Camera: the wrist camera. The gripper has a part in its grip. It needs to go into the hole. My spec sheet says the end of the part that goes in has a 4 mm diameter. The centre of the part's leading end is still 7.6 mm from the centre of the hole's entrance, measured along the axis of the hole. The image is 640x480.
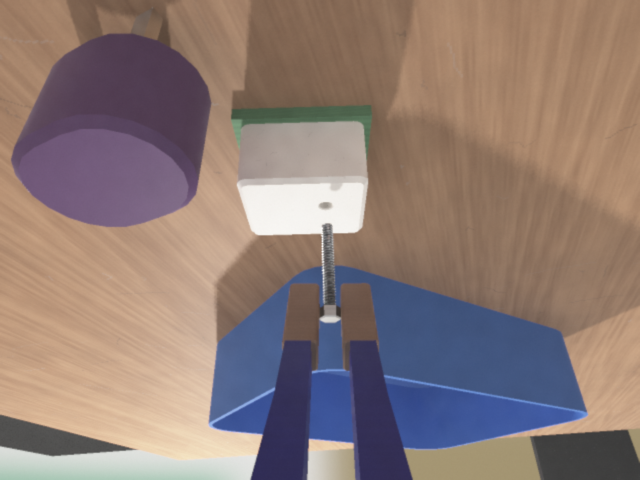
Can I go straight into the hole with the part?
Yes. It's lined up and straight, so slide it straight in.
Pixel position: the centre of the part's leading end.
[327, 225]
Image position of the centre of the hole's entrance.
[325, 206]
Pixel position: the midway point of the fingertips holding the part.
[330, 297]
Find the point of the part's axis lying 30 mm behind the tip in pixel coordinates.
[329, 308]
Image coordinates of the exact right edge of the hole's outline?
[332, 205]
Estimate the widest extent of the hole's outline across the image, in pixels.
14 px
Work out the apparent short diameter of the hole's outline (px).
7 px
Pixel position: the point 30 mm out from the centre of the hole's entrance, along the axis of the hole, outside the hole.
[328, 286]
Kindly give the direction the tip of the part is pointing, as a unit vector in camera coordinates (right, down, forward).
[-0.02, -0.89, 0.46]
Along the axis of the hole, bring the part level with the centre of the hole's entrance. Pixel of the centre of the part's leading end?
[326, 206]
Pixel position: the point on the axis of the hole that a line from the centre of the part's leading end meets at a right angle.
[326, 225]
